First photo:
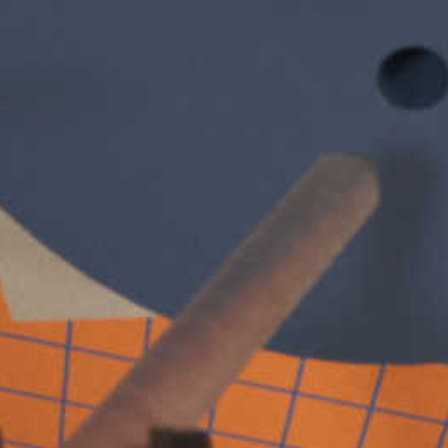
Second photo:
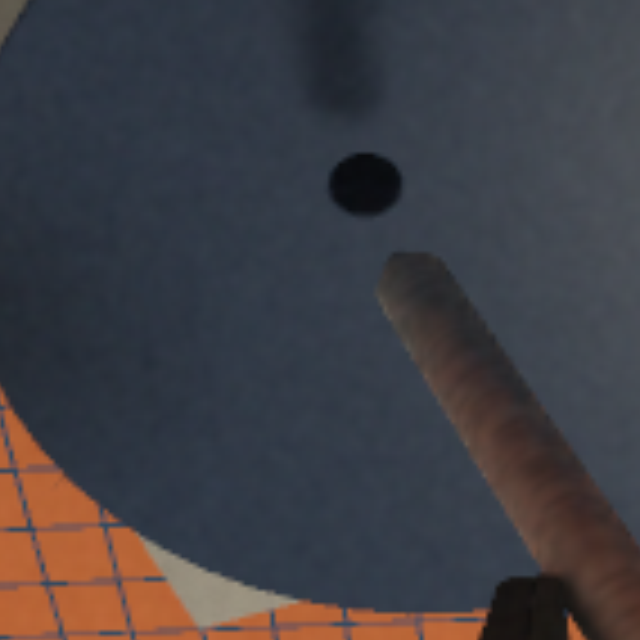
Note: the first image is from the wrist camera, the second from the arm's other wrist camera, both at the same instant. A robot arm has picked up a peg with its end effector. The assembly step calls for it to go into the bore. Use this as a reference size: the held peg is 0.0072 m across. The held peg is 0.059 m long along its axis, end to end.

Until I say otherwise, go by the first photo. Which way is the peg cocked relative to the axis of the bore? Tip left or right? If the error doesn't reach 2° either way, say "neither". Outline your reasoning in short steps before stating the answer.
Tip at (363, 164)
30 mm back along its center line: (216, 336)
If it were straight, that would be at (334, 371)
The difference has a component of 122.0 px left
At about 11.97 px/mm, that's 122.0 / 11.97 = 10.2 mm
Its rear end leans asin(10.2 / 30) = 20° that way, so its tip points right
Answer: Right
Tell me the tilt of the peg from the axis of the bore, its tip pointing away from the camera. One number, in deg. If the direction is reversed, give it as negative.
1
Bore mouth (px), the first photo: (413, 80)
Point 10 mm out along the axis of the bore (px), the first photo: (407, 134)
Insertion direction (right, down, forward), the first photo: [0.16, -0.72, 0.68]
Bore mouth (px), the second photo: (365, 185)
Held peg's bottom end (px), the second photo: (398, 262)
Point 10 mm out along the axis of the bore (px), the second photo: (361, 236)
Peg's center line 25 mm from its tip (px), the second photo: (494, 411)
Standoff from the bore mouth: 15.7 mm
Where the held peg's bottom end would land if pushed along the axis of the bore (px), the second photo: (402, 180)
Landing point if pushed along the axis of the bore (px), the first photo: (375, 77)
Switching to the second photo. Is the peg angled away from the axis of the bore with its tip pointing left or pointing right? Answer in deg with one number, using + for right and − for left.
-20
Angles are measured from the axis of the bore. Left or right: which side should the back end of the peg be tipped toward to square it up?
Left
